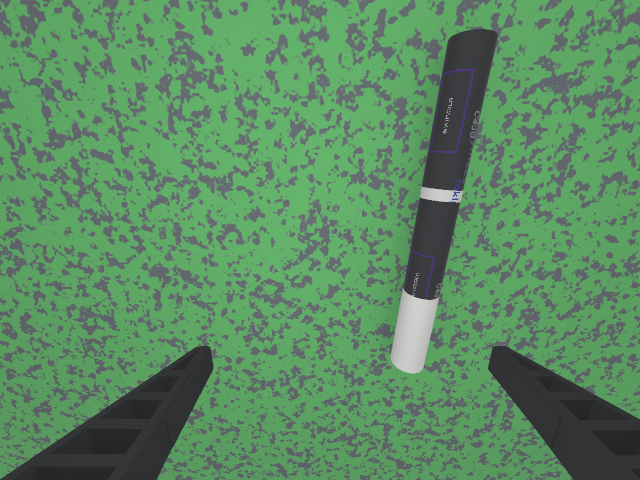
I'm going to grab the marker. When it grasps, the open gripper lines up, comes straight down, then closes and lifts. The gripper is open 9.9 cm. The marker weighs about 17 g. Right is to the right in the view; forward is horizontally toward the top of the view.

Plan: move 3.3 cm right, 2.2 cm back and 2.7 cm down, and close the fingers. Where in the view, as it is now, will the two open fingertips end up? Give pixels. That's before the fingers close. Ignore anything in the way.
(307, 354) and (515, 354)

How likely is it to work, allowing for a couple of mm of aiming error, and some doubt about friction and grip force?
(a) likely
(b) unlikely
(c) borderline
b
